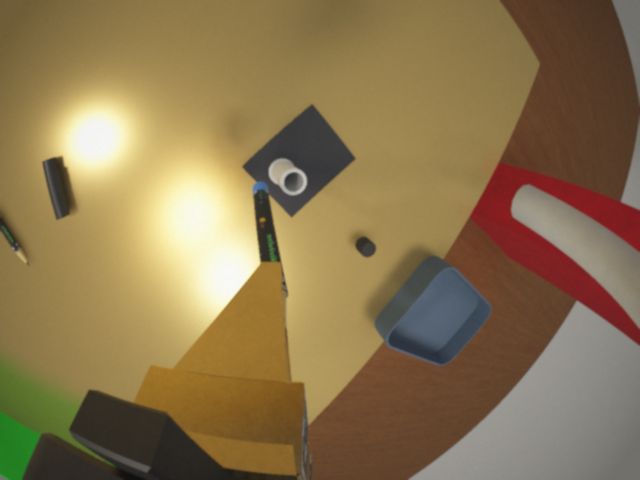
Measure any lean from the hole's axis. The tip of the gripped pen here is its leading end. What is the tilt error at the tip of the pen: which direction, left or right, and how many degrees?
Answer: Right, 2°

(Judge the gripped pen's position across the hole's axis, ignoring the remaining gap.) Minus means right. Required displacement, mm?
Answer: -23 mm

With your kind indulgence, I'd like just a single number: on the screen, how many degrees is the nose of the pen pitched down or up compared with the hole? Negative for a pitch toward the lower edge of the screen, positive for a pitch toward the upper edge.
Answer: +17°
